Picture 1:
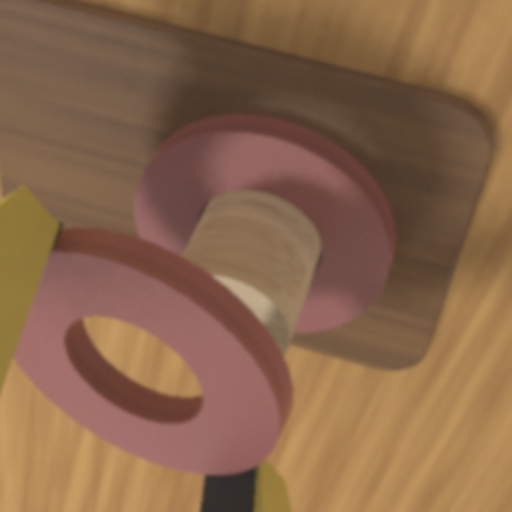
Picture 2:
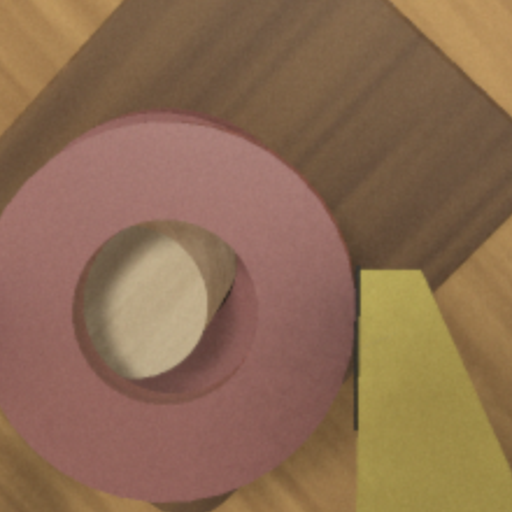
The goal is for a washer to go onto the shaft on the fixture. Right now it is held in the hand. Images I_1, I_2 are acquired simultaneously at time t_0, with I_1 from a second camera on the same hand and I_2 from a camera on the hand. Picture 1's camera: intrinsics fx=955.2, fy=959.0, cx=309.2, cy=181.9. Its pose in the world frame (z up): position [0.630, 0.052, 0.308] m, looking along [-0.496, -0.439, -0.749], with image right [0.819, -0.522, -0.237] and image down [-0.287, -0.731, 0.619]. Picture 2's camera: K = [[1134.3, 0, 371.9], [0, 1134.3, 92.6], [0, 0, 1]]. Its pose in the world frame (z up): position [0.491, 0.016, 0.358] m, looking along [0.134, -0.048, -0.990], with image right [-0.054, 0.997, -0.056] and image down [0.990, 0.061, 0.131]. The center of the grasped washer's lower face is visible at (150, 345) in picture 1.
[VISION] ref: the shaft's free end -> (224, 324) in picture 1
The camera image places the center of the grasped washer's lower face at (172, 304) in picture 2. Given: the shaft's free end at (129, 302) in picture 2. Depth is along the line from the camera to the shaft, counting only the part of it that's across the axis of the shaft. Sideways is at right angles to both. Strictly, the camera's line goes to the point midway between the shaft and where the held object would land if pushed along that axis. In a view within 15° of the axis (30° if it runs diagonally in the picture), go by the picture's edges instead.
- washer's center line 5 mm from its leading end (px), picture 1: (133, 371)
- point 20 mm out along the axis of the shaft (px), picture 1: (180, 430)
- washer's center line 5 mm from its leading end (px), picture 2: (165, 312)
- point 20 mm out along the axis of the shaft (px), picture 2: (82, 356)
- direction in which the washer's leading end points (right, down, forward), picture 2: [0.00, 0.00, 1.00]
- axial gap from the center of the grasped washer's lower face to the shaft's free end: 10.5 mm
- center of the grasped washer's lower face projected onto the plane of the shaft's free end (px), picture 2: (191, 279)
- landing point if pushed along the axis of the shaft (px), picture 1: (175, 294)
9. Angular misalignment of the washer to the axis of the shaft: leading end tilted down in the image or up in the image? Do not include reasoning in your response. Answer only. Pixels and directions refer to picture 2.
down
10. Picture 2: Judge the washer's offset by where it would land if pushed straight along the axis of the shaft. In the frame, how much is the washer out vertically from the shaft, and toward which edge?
3.3 mm, toward the top edge
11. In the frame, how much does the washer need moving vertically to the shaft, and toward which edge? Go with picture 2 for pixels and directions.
3.3 mm, toward the bottom edge
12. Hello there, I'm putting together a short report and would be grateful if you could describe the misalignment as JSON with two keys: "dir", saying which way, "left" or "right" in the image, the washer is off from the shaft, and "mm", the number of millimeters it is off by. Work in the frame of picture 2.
{"dir": "right", "mm": 8.4}
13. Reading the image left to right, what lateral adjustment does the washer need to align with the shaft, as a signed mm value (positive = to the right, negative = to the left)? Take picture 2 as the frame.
-8.4 mm
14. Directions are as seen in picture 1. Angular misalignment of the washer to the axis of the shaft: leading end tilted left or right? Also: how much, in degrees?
right, 7°
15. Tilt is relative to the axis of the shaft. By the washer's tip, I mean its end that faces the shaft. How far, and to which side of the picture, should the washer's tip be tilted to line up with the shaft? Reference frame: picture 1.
7° to the left
